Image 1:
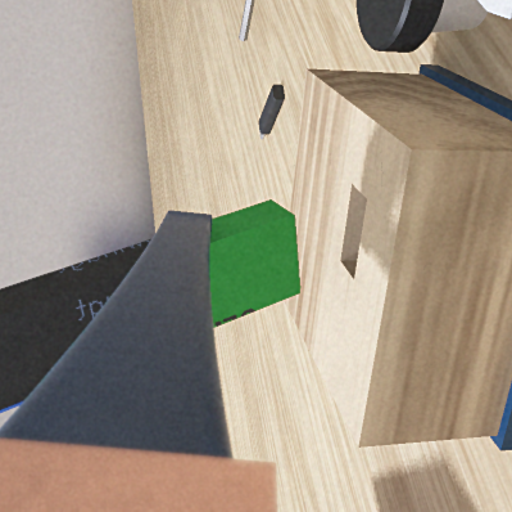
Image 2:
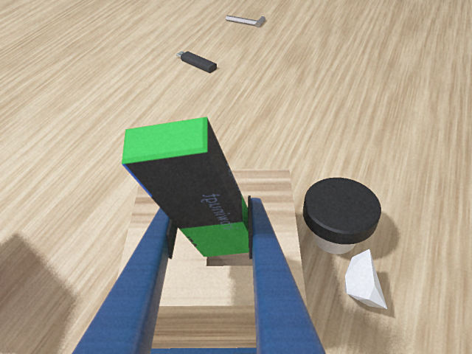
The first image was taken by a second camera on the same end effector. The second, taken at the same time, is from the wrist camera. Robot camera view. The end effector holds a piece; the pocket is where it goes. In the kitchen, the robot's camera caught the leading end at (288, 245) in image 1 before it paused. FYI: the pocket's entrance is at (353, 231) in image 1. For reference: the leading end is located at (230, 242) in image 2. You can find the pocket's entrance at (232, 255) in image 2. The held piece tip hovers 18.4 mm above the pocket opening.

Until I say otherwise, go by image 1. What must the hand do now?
Tilt the piece's rear end 17.2° up in the image and 10.6° away from the camera, pivoting on its leading end. Move the piece 3.1 mm up in the image and 6.4 mm away from the camera. Then push it straight in.
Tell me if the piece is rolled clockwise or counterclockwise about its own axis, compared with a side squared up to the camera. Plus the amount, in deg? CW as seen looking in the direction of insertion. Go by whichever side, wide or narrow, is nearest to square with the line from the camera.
Clockwise, 32.6°
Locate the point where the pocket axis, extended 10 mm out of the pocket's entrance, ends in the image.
(314, 231)
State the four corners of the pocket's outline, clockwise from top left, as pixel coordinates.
(351, 183), (367, 199), (354, 280), (340, 260)
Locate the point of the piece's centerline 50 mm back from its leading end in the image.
(79, 321)
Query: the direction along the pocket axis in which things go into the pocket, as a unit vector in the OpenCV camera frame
[0.97, 0.00, 0.24]
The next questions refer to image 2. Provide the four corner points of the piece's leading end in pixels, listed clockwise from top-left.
(206, 235), (254, 229), (255, 250), (206, 255)
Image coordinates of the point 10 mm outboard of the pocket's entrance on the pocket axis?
(231, 240)
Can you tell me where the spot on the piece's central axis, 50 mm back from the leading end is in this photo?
(191, 182)
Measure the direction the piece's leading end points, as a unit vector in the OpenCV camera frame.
[0.21, 0.47, 0.86]
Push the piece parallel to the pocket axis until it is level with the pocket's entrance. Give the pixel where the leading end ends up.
(231, 269)
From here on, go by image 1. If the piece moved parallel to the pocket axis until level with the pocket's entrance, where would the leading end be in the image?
(363, 244)
